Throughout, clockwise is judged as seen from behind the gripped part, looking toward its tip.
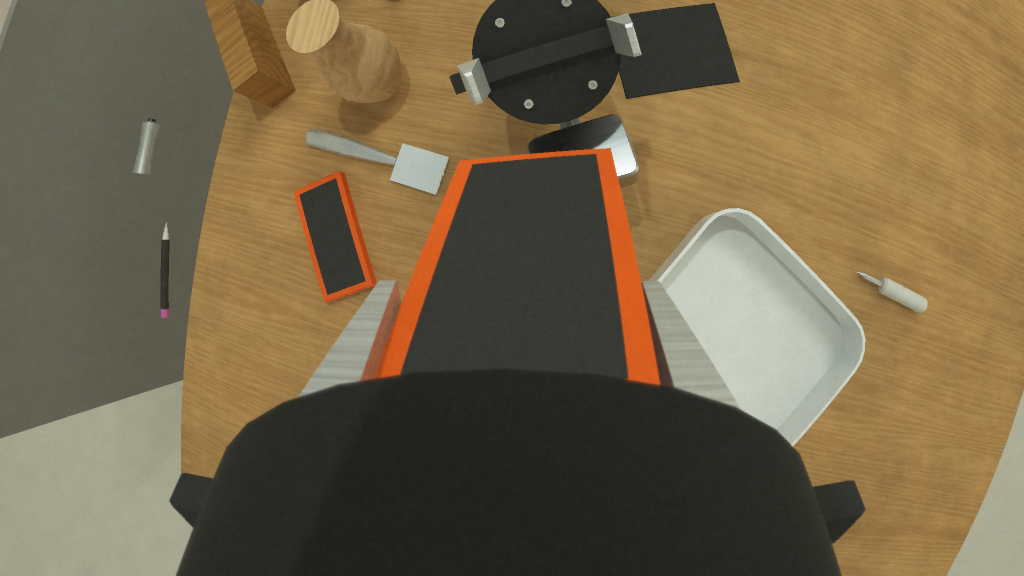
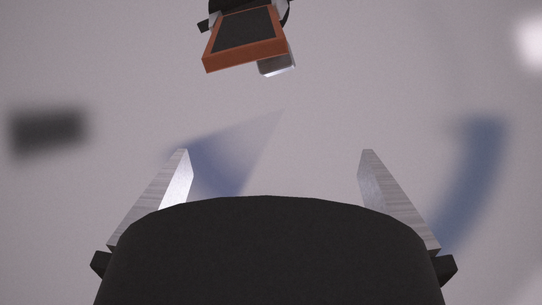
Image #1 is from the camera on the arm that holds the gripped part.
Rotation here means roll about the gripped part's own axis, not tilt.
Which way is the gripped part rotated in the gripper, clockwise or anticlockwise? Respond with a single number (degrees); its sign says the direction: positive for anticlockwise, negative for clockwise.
7

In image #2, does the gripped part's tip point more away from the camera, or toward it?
Toward

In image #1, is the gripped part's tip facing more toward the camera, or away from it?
Away
